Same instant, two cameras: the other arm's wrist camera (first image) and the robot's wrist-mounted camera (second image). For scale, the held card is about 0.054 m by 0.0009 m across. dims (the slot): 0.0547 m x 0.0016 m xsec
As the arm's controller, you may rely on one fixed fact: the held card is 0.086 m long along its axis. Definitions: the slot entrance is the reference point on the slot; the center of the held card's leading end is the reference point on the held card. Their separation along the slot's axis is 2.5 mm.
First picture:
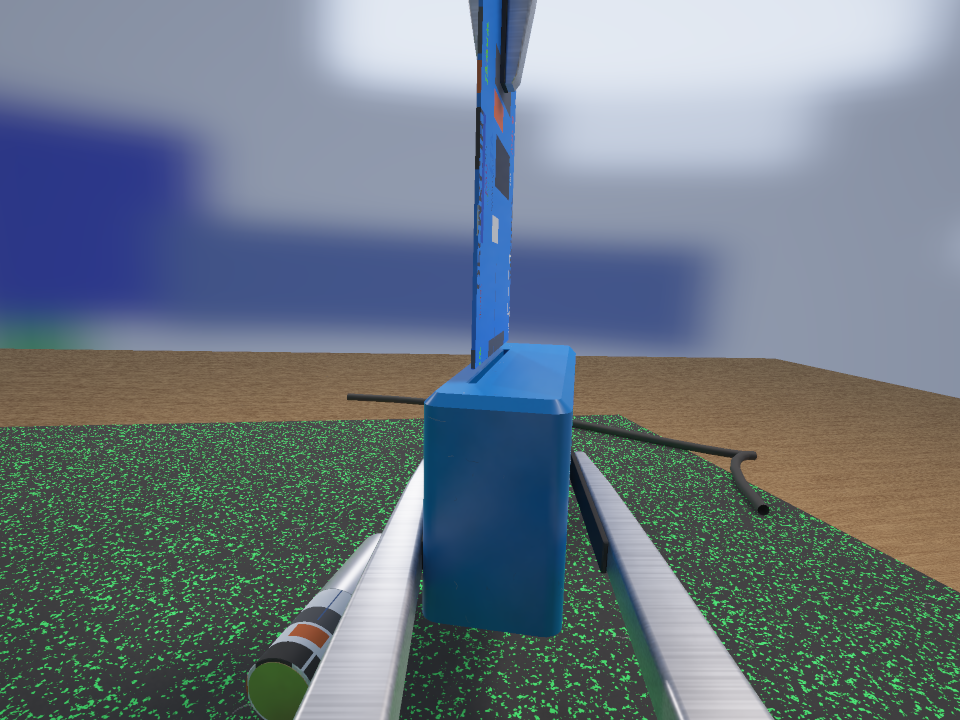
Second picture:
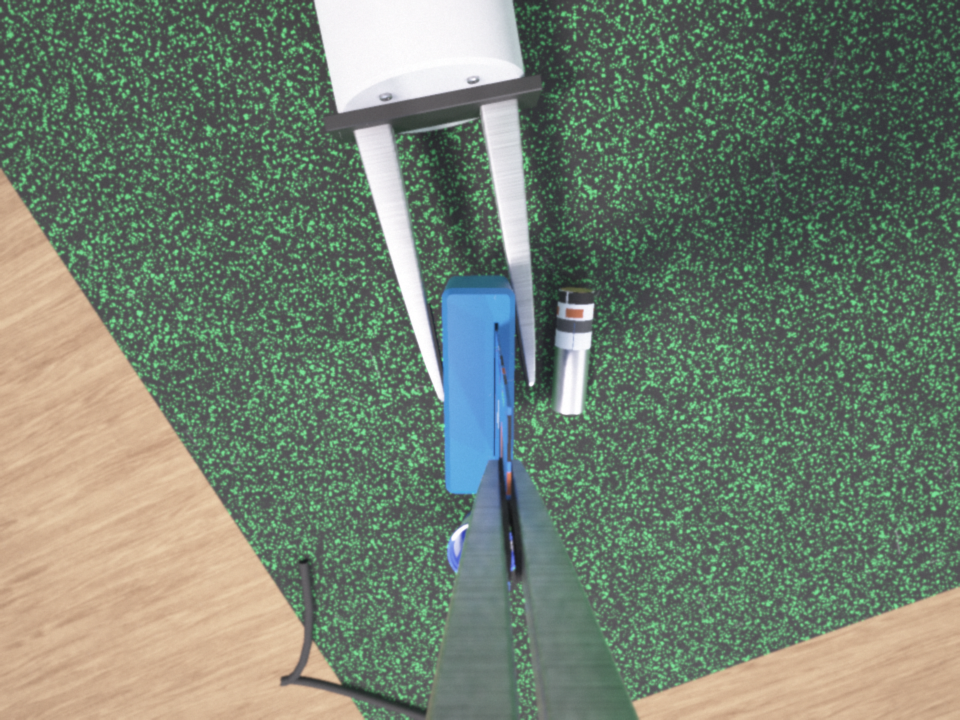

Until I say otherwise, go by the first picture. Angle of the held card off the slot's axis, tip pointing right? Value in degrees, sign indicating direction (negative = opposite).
0
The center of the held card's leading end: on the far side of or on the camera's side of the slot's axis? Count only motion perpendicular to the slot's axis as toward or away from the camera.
far side
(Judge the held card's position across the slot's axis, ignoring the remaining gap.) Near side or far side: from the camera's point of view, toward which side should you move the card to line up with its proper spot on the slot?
Near side
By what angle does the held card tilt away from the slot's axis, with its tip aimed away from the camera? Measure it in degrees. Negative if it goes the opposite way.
0
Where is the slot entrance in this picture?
(492, 362)
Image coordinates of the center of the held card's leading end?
(493, 352)
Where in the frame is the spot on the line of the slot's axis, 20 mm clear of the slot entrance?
(494, 282)
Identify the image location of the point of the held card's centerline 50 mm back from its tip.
(498, 146)
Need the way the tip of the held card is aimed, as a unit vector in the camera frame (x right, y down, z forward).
[-0.02, 0.99, 0.15]
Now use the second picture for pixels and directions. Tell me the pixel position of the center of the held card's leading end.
(496, 397)
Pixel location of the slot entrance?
(496, 391)
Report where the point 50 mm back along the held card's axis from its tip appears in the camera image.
(501, 451)
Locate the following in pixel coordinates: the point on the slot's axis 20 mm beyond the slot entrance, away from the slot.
(498, 409)
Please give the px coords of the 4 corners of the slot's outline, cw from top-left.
(494, 324), (498, 324), (497, 453), (493, 453)
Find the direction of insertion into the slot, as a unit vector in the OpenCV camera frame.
[-0.01, -0.26, 0.97]
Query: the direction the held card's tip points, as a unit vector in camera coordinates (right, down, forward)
[0.00, -0.26, 0.97]
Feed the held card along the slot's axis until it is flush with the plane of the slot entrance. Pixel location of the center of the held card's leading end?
(496, 395)
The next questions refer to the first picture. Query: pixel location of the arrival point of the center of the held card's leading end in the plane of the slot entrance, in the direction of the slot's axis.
(492, 361)
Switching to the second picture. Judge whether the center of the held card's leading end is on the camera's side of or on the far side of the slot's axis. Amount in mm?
far side, 2 mm
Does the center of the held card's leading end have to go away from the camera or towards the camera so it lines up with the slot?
towards
